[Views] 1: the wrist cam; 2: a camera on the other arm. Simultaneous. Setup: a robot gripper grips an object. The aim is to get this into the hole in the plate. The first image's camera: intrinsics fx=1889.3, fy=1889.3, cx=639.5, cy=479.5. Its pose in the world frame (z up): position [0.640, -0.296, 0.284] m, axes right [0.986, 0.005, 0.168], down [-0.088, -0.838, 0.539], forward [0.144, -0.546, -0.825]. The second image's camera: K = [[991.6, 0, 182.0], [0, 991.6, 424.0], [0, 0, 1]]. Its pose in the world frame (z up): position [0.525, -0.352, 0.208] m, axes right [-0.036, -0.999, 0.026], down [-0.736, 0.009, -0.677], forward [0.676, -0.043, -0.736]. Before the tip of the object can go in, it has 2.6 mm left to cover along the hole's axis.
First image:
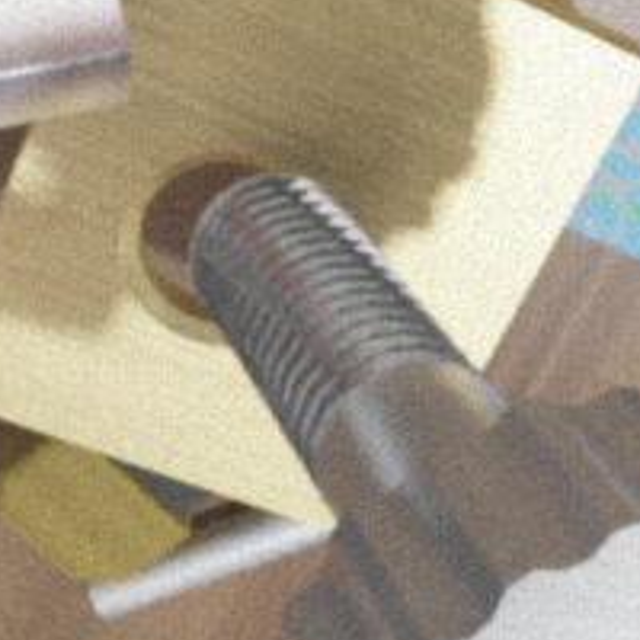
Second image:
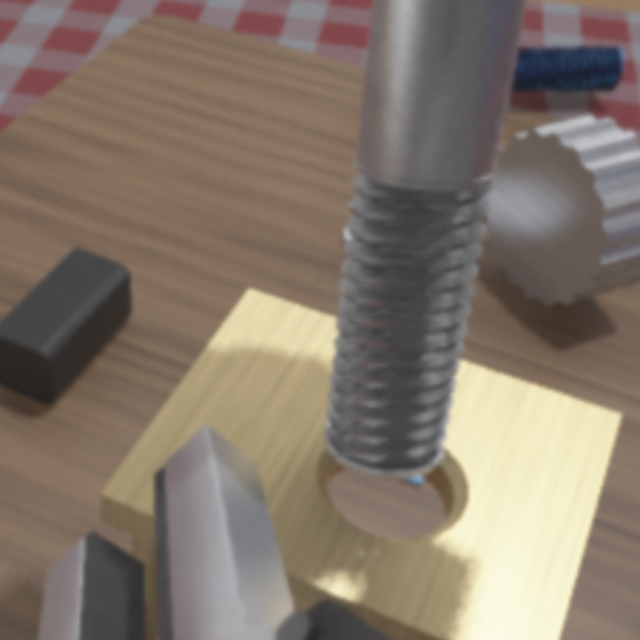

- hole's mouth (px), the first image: (230, 253)
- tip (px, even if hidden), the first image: (270, 249)
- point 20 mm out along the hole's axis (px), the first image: (228, 335)
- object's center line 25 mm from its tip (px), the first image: (339, 347)
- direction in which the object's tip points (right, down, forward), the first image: [-0.43, -0.50, 0.75]
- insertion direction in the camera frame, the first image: [-0.17, -0.54, 0.83]
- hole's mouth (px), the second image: (392, 480)
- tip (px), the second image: (382, 448)
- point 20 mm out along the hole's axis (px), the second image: (416, 395)
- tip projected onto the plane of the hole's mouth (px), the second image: (379, 458)
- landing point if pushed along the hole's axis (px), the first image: (270, 239)
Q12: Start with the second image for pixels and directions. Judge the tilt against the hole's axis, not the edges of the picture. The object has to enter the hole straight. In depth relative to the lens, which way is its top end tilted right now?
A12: Away from the lens
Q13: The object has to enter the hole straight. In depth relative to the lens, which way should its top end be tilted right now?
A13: Toward the lens
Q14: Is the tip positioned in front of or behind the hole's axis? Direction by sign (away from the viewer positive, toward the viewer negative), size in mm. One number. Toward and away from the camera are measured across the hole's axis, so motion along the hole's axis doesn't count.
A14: 4
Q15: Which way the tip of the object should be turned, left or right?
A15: It should be turned to the left.
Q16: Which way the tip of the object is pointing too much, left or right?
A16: It points too much to the right.
